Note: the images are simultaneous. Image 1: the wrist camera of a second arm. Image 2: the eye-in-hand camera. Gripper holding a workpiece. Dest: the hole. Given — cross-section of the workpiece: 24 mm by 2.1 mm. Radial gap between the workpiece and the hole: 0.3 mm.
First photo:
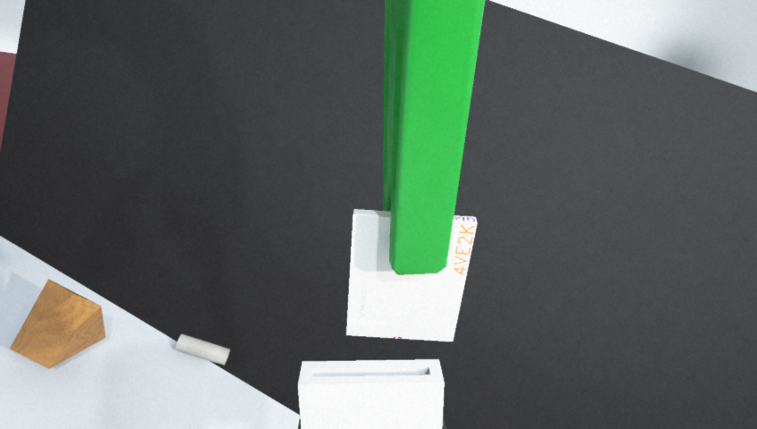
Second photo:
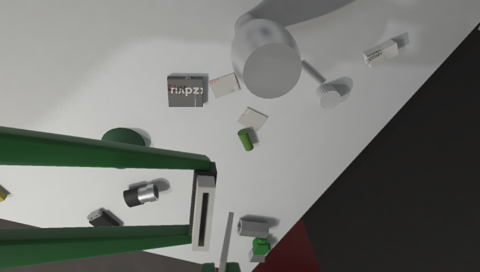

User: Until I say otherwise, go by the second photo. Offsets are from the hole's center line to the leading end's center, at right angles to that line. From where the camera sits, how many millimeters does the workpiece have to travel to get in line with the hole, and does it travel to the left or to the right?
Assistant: 9.4 mm, to the left
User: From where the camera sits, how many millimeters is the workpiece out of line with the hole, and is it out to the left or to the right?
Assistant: 9.4 mm, to the right
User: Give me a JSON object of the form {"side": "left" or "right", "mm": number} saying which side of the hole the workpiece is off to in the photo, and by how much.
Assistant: {"side": "right", "mm": 9.4}
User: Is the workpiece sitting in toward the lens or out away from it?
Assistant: out
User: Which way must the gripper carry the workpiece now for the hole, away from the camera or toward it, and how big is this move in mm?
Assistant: Toward the camera, 8.8 mm.
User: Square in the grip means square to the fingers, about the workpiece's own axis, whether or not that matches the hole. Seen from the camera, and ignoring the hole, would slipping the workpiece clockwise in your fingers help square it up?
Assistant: No
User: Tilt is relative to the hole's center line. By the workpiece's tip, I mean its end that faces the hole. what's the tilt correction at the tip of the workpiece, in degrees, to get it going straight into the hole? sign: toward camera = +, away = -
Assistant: -2.1°
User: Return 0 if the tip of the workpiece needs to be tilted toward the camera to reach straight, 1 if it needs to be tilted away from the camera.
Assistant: 1
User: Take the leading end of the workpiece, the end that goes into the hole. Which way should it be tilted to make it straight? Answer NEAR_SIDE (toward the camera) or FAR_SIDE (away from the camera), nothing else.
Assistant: FAR_SIDE
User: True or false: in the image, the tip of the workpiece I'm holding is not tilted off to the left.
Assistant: True
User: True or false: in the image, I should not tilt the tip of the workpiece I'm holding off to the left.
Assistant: False
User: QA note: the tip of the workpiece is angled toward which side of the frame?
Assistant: Right
